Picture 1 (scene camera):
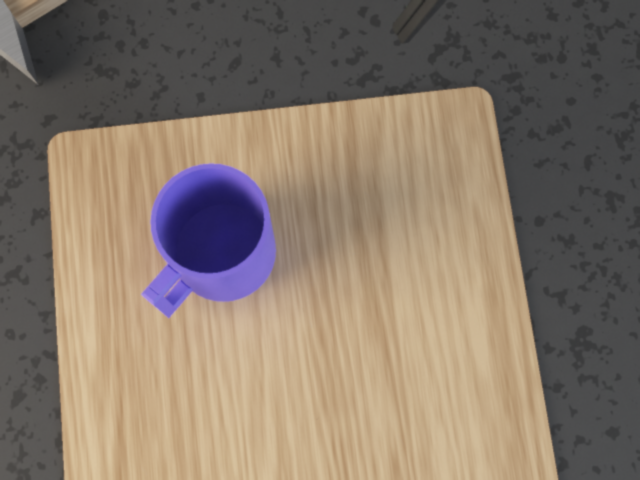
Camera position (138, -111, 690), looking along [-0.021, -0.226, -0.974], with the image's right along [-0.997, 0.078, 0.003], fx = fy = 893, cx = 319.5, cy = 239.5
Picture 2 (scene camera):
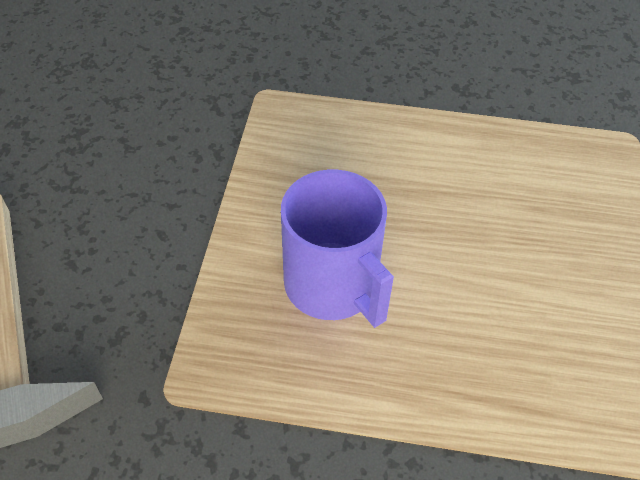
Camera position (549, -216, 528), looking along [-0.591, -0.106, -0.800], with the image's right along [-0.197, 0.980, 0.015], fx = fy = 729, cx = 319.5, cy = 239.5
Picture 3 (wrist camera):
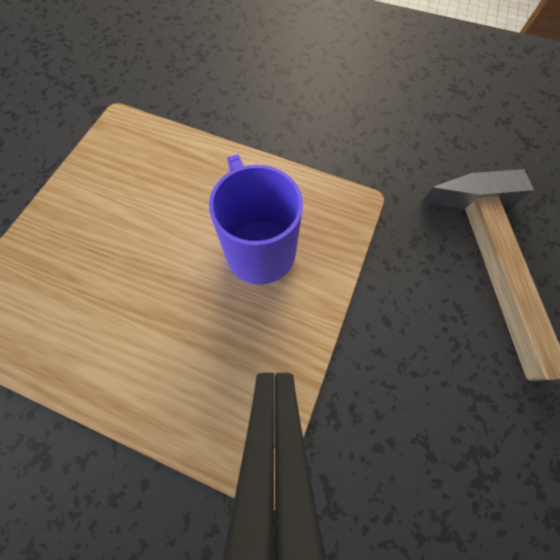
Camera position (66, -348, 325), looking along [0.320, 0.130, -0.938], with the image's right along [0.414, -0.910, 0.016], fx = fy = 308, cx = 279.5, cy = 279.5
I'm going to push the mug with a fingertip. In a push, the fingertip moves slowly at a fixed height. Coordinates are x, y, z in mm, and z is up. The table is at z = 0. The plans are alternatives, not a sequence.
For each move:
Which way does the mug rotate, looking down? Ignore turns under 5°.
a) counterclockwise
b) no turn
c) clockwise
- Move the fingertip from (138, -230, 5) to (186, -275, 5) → a
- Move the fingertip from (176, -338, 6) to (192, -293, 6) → b
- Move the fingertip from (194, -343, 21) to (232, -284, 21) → a
